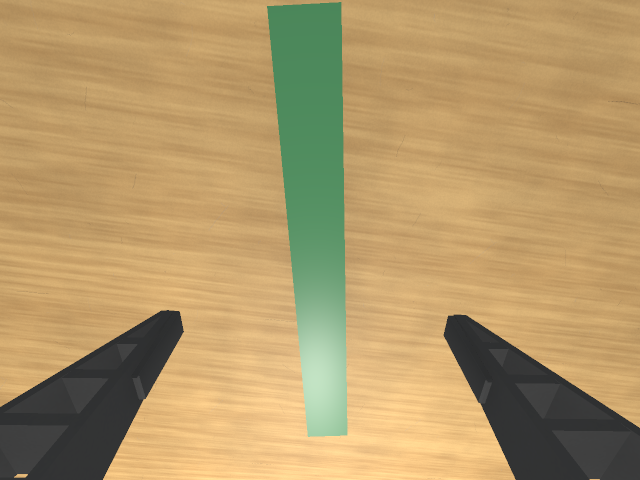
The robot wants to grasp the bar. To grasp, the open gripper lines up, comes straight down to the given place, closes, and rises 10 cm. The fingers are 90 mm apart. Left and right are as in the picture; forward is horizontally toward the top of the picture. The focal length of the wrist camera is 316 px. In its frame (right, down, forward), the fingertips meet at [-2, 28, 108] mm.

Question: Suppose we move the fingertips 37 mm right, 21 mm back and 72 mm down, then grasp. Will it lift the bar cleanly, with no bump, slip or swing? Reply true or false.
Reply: false

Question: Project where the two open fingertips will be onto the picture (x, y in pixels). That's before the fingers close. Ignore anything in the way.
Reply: [302, 268] and [457, 271]

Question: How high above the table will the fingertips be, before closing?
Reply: 9 mm

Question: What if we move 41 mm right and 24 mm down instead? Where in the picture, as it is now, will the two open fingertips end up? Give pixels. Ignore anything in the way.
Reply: [304, 282] and [521, 285]

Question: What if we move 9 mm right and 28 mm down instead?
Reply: [230, 277] and [442, 280]
